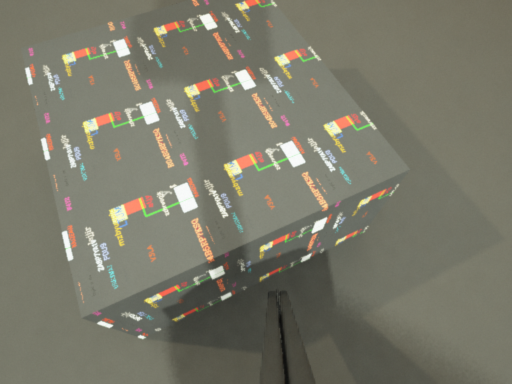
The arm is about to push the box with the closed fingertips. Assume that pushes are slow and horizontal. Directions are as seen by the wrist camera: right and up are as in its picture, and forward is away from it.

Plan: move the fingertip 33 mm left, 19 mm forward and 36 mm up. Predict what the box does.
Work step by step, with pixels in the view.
The push goes from (277, 299) to (214, 221).
In the view, it goes mostly up.
The center of mass is at (203, 146).
The push's line passes left of the center of mass.
Pushing up, left of the center of mass, turns it clockwise.
Answer: It slides, and turns clockwise by about 10° (seen from above).

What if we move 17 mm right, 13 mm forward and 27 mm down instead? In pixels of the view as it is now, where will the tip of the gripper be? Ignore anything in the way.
(309, 343)

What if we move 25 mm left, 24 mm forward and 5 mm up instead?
(229, 277)

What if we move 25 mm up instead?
(277, 247)

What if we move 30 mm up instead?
(277, 236)

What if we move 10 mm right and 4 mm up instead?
(298, 291)

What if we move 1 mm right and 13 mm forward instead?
(277, 291)
